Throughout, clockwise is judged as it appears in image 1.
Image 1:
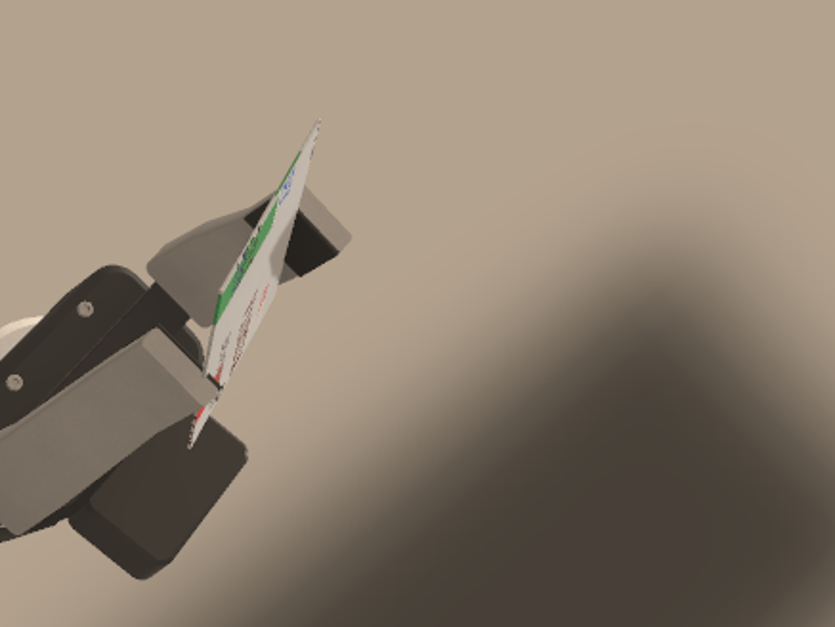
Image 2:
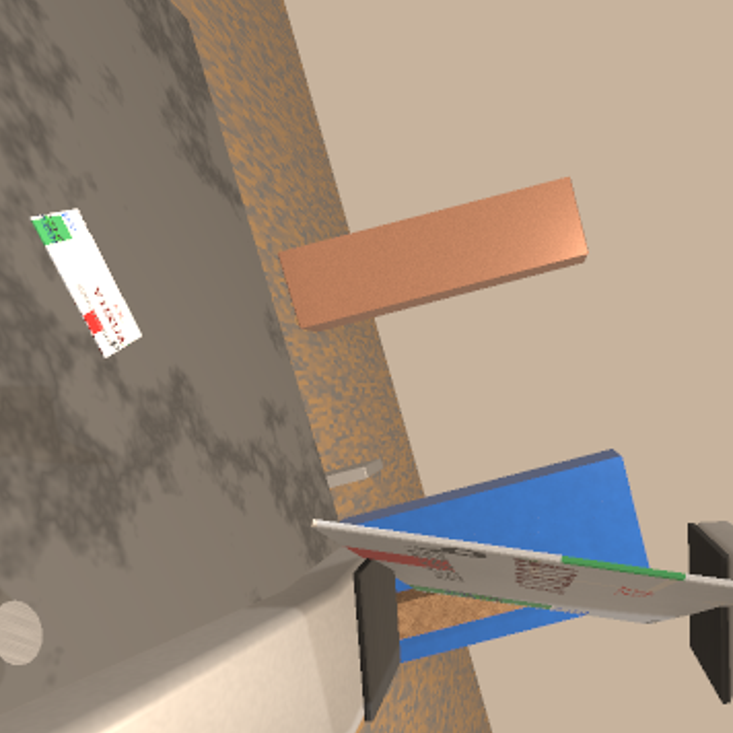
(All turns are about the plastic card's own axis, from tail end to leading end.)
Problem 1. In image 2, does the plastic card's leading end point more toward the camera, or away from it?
away

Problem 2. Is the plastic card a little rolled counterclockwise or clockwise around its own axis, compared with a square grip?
counterclockwise
